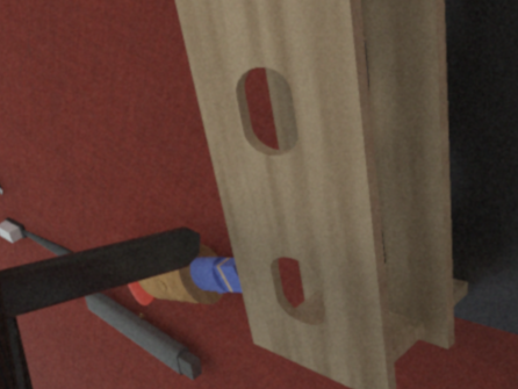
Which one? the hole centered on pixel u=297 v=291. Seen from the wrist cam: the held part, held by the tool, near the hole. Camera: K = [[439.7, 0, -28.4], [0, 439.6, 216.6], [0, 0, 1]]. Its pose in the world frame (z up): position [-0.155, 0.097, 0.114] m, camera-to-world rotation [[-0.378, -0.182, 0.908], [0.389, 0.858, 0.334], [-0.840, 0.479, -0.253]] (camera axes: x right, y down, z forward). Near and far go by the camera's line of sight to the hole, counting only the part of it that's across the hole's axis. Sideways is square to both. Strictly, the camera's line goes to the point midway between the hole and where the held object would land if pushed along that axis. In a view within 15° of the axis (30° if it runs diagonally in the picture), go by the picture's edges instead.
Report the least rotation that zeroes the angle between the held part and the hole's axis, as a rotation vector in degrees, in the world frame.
[-20, 2, 0]

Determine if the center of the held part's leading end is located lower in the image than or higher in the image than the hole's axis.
Higher

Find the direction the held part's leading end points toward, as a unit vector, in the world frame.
[0.03, 0.34, -0.94]

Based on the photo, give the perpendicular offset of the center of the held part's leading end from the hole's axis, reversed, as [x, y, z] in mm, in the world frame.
[-21.5, 5.9, 0.0]

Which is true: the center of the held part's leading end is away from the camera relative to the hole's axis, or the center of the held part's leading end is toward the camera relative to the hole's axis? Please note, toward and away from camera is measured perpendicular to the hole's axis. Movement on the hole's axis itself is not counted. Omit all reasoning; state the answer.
Away

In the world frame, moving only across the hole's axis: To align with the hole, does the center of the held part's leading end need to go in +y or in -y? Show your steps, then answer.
Move down in the image ≈ 19.5 mm, along [-0.71, 0.70, 0.00]
Move away from the camera ≈ -10.8 mm, along [0.70, 0.71, 0.00]
y: 19.5 × 0.7 + -10.8 × 0.71 = 6.0 mm
Answer: +y

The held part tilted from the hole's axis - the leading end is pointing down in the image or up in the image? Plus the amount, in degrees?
Down, 12°

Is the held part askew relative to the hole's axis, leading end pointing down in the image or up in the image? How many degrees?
Down, 12°

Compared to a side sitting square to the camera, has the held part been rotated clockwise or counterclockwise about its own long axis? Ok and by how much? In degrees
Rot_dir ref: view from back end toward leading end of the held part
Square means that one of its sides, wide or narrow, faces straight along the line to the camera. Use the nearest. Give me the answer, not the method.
Clockwise, 28°

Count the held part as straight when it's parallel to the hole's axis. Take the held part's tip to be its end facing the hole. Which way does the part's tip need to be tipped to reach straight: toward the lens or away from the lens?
Toward the lens, by 16°.

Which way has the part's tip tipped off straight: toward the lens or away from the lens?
Away from the lens, by 16°.

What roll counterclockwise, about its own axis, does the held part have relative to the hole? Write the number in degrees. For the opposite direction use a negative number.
-2

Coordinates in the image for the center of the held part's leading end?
[196, 244]

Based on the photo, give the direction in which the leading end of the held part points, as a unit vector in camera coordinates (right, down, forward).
[0.91, -0.16, 0.38]

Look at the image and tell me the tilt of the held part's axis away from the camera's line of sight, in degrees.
42°

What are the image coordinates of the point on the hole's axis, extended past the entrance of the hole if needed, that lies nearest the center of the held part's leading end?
[293, 294]

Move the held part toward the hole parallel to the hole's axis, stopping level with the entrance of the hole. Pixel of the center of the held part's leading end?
[199, 241]
